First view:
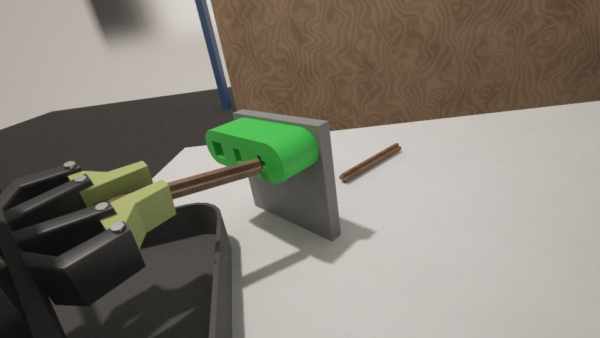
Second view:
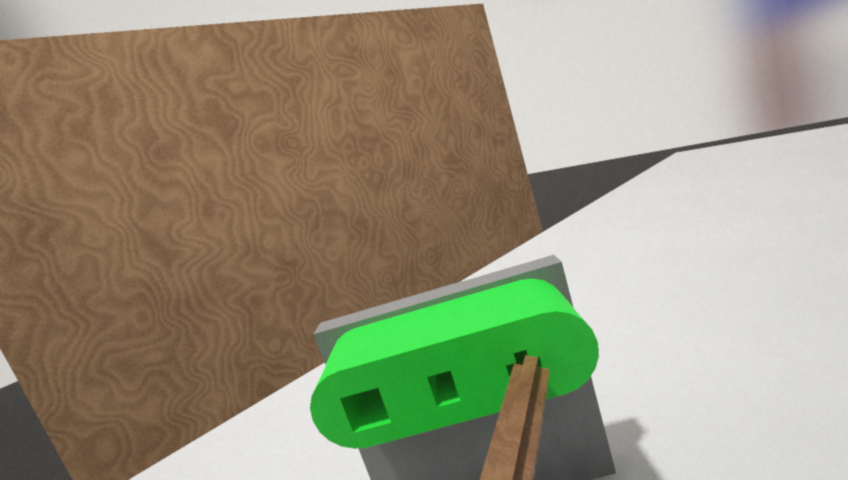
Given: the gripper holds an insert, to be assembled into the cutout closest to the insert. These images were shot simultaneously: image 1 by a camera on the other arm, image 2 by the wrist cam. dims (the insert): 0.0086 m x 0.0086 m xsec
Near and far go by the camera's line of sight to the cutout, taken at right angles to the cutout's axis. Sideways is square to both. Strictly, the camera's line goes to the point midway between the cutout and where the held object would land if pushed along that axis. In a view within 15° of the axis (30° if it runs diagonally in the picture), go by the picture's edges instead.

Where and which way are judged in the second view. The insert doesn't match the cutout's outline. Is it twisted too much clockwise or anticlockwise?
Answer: clockwise

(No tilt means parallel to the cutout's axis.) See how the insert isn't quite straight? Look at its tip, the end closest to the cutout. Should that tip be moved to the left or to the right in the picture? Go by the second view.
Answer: Left

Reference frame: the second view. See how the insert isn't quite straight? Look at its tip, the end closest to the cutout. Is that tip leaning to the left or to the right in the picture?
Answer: Right

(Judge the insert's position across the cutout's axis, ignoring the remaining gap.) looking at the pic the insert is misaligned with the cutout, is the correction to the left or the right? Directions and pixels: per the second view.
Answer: to the left

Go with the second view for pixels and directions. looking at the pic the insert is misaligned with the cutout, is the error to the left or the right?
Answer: to the right

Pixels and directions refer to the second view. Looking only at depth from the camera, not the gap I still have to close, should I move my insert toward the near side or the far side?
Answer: Toward the near side.

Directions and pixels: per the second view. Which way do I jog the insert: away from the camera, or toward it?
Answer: toward

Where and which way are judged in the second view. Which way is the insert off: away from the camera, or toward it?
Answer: away
